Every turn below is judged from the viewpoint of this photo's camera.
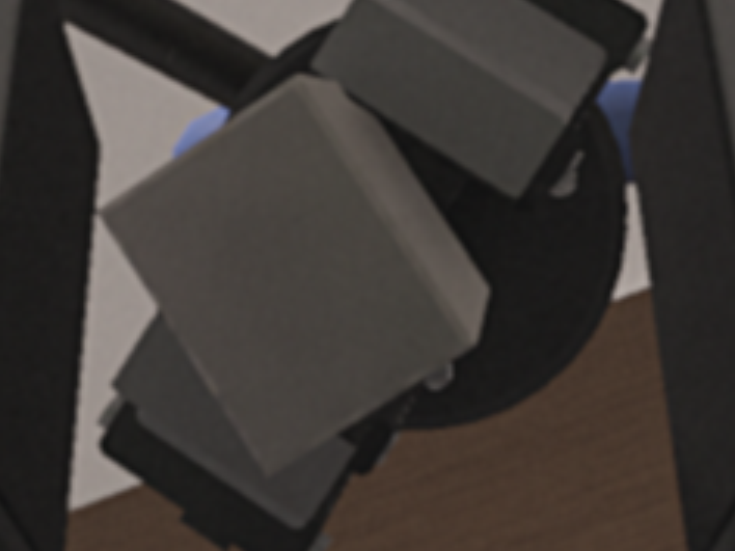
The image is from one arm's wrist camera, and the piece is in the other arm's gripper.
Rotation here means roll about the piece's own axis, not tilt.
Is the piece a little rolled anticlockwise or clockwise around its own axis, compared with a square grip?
clockwise
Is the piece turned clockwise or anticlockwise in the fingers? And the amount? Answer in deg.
24 degrees clockwise
